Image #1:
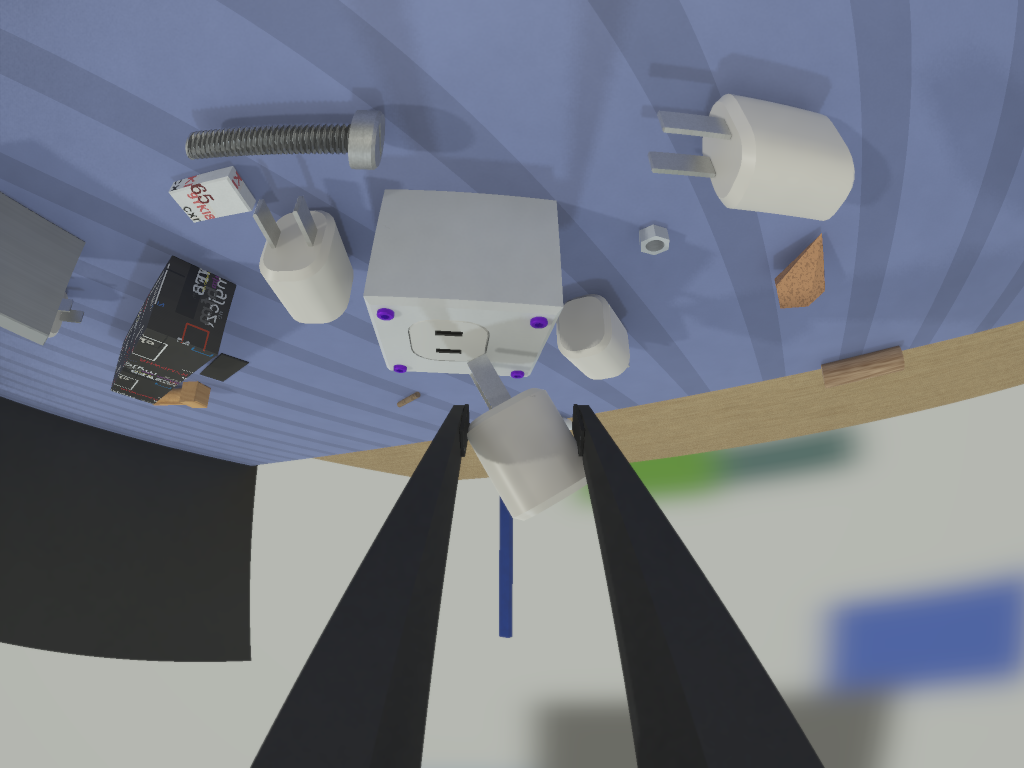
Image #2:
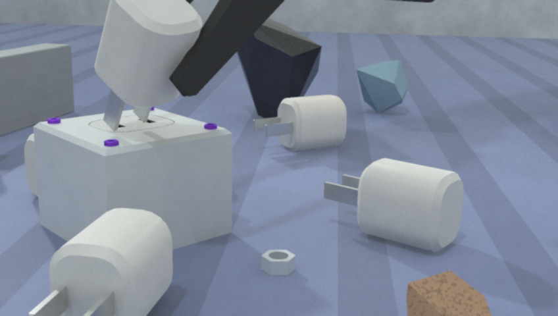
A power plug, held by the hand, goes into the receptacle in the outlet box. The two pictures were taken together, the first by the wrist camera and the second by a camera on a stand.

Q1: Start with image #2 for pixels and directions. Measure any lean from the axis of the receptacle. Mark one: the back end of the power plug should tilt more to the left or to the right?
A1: left
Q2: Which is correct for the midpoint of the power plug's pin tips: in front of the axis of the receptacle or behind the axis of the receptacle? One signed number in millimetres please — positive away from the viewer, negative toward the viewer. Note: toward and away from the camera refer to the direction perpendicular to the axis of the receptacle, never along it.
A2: -12.0
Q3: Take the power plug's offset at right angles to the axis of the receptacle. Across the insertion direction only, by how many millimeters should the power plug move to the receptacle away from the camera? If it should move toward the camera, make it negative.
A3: +12.0 mm
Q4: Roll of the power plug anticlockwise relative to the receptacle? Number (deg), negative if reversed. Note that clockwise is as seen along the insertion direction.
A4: 8
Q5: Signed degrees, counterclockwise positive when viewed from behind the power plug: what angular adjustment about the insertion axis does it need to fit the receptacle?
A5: -8
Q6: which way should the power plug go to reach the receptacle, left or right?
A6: right
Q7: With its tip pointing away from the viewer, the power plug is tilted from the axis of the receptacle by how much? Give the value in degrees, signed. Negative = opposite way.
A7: 27
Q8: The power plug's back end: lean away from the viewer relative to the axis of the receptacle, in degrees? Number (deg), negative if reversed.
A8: -27
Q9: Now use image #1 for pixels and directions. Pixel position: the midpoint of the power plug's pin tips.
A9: (476, 364)
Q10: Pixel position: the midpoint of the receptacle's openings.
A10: (448, 342)
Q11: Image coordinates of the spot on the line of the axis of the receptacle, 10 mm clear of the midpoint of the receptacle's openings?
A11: (446, 374)
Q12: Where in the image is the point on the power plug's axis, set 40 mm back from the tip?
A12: (541, 476)
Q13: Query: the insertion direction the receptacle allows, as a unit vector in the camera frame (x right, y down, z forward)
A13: [0.00, -0.94, 0.33]
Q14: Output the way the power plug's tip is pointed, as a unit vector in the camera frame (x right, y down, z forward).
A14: [-0.50, -0.84, 0.21]
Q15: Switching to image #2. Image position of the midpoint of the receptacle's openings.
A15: (132, 122)
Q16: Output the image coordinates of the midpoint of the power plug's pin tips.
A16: (124, 121)
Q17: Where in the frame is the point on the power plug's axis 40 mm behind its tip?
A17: (152, 25)
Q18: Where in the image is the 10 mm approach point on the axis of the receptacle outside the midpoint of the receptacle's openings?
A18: (131, 95)
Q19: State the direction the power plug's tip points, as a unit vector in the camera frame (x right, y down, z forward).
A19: [-0.35, 0.72, 0.60]
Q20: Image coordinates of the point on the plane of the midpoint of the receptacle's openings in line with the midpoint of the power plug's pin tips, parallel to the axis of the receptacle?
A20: (125, 130)
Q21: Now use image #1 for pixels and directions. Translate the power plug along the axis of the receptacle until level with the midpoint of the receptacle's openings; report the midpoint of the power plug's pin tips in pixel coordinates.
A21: (477, 354)
